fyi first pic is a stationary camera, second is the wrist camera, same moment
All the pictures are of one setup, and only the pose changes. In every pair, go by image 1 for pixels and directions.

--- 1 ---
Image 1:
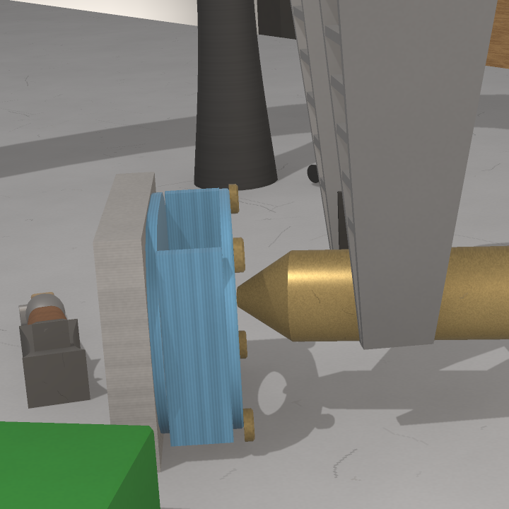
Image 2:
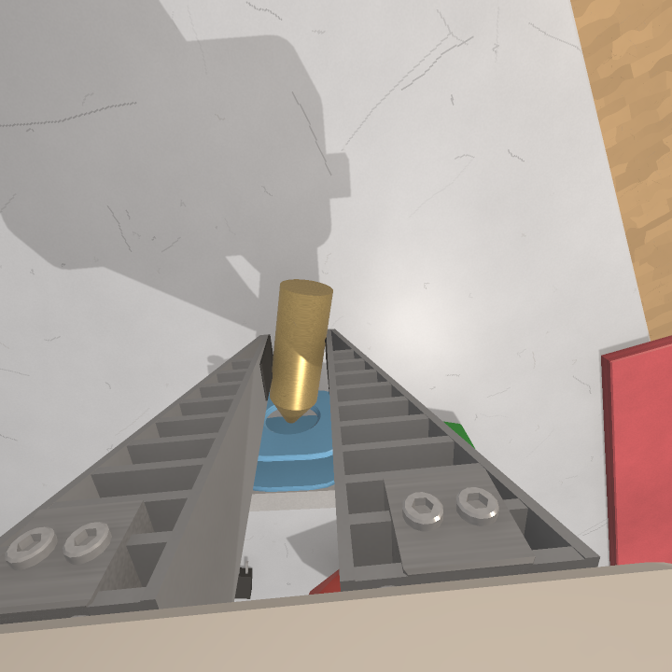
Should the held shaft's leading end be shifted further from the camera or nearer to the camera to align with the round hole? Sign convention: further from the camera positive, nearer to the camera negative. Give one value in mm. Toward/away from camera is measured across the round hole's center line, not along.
1.1
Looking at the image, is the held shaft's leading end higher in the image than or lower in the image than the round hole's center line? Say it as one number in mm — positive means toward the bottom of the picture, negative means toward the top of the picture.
-3.4

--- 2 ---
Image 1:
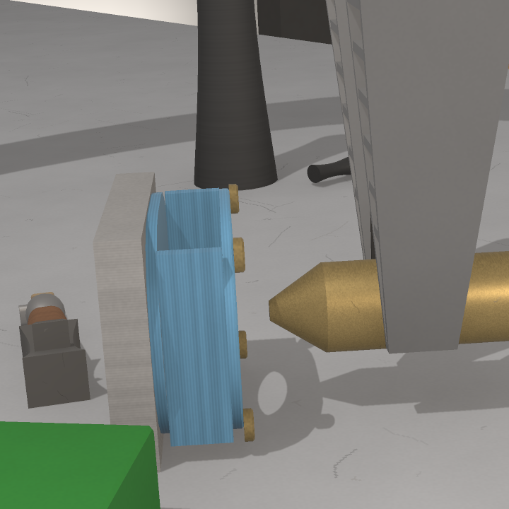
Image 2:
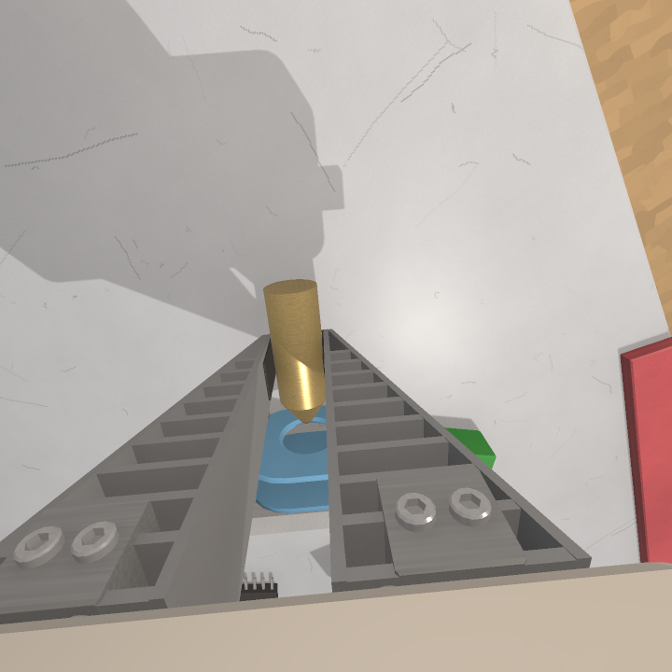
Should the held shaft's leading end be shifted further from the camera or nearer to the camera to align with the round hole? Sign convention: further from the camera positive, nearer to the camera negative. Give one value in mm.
0.0
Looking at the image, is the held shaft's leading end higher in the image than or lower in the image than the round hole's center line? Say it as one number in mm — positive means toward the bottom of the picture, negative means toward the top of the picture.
0.0

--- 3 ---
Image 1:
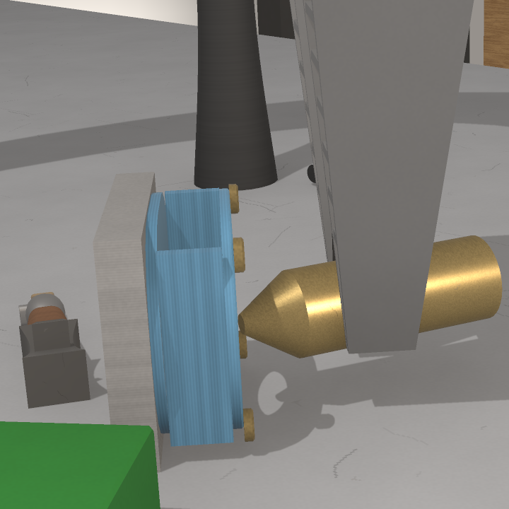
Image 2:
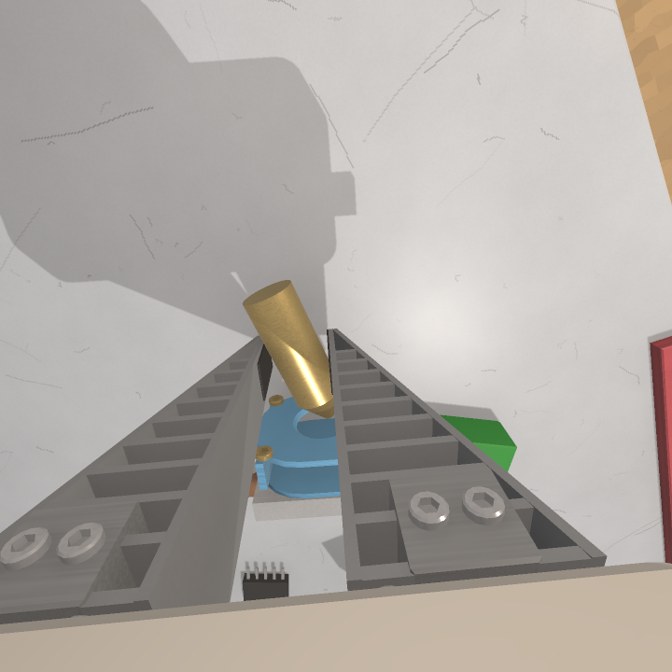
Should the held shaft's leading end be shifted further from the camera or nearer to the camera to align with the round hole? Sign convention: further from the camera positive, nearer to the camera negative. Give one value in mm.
2.1
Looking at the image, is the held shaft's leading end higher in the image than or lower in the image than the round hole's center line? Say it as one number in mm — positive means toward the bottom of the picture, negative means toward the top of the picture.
2.6

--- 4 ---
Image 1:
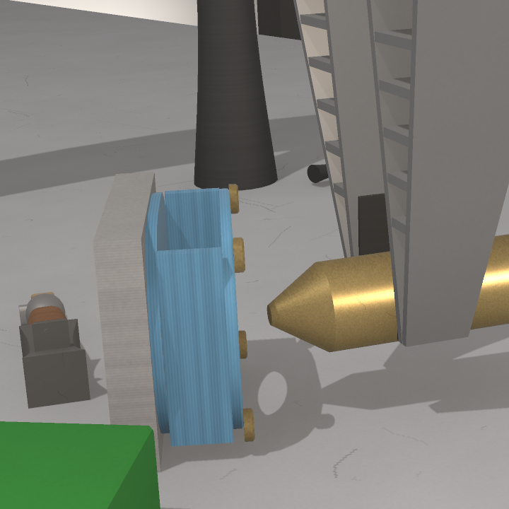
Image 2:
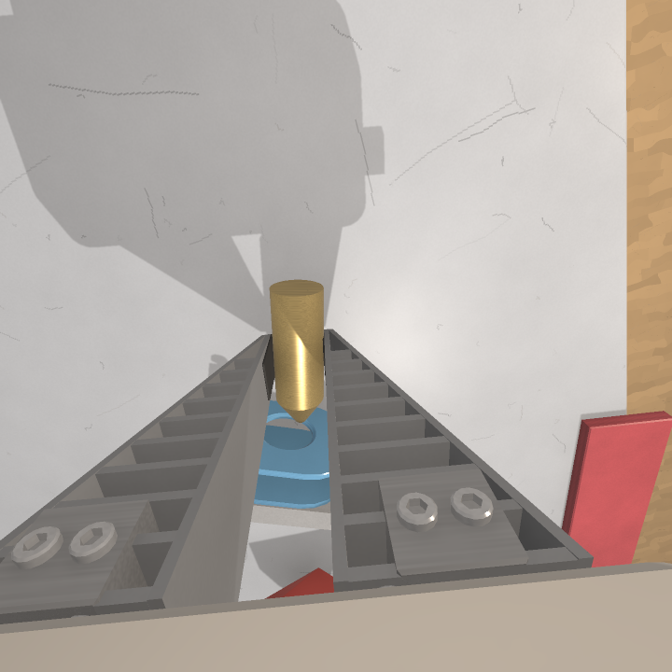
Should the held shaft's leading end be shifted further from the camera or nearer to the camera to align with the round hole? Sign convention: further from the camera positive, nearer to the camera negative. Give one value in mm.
4.8
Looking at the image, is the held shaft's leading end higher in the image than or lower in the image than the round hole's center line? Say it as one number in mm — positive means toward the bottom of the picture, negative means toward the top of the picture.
1.0

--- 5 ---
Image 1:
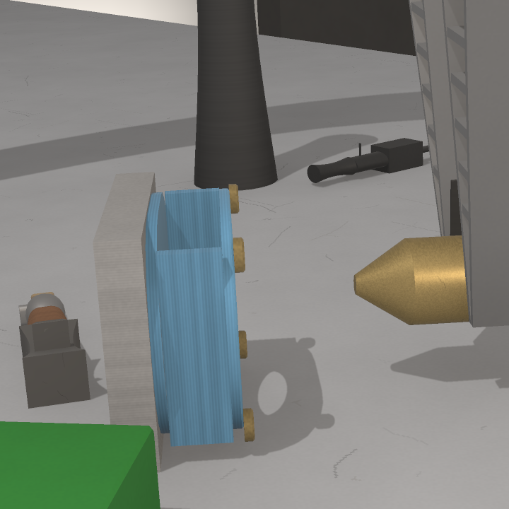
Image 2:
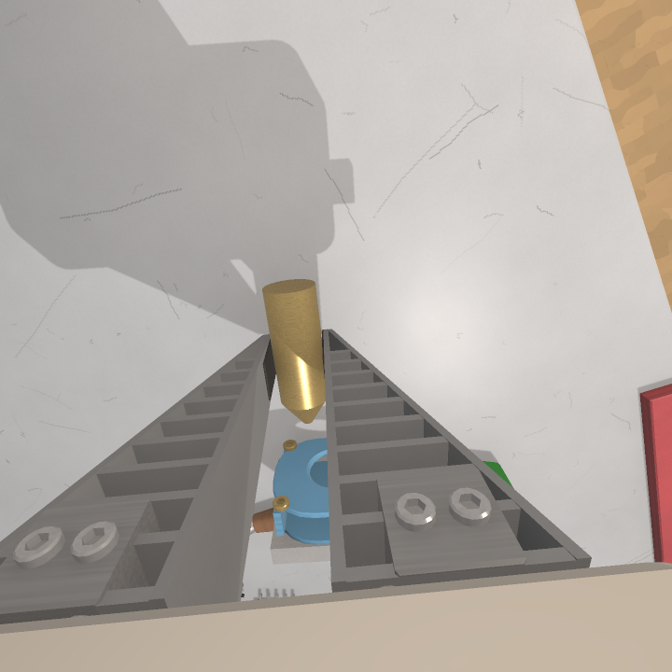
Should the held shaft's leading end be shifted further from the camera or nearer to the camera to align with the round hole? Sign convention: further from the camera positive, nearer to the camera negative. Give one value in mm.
-8.1
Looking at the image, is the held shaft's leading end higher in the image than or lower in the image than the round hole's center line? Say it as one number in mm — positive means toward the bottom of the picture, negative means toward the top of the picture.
-4.6

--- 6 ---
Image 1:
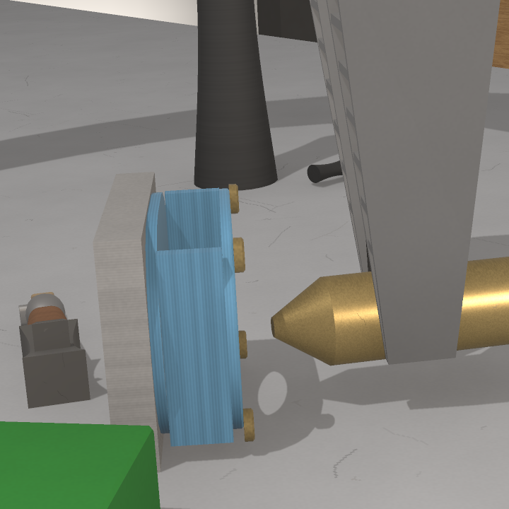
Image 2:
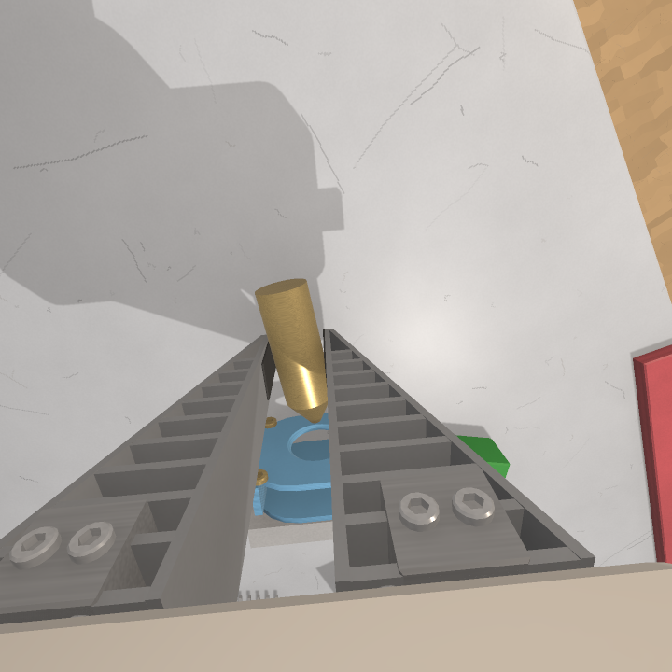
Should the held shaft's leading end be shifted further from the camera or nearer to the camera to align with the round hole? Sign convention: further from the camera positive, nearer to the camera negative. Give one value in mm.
-1.3
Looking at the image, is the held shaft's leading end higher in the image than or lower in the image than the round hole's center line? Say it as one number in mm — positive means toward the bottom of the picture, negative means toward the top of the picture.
3.7
